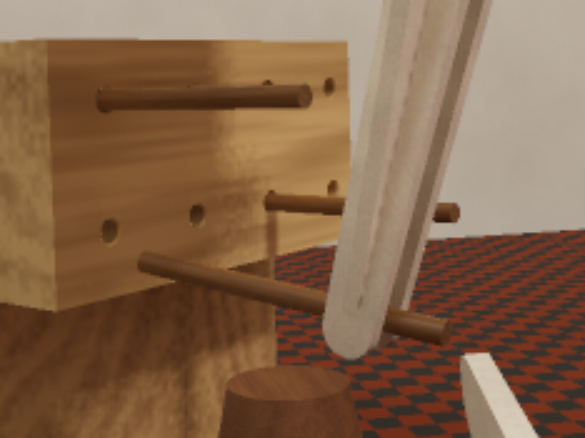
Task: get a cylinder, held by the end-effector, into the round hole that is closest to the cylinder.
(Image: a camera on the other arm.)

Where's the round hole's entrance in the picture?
[111, 231]

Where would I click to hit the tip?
[144, 261]

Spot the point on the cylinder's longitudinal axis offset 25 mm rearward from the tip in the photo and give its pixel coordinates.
[253, 287]

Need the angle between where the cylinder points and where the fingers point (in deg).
81°

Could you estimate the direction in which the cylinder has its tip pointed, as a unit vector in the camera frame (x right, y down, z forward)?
[-0.84, -0.11, 0.54]

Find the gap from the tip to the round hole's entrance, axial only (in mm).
12.0 mm

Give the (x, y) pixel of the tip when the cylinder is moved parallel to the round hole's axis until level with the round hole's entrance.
[101, 256]

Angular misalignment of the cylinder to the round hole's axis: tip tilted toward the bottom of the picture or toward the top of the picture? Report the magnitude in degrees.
Up, 6°

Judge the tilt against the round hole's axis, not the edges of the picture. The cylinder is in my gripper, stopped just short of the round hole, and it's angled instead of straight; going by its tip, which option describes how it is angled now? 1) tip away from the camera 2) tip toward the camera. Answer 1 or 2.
2

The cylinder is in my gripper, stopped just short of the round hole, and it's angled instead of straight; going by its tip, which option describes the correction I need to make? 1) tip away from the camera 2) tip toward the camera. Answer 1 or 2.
1
